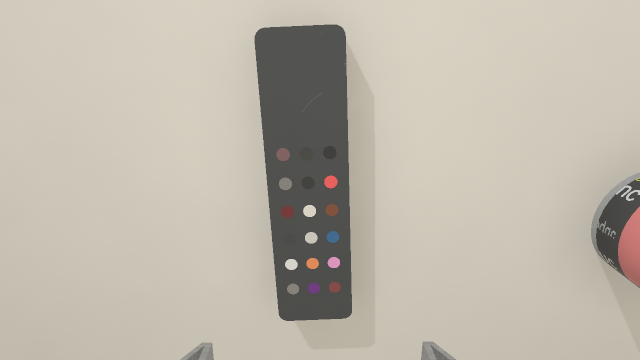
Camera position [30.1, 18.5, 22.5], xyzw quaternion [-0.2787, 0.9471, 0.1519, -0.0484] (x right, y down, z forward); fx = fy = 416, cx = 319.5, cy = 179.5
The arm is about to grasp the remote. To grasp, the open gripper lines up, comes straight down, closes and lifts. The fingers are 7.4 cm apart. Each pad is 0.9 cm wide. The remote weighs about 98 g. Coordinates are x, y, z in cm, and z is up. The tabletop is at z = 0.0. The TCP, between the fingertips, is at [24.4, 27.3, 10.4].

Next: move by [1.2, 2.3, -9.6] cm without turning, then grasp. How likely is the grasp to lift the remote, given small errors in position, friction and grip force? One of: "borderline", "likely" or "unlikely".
unlikely
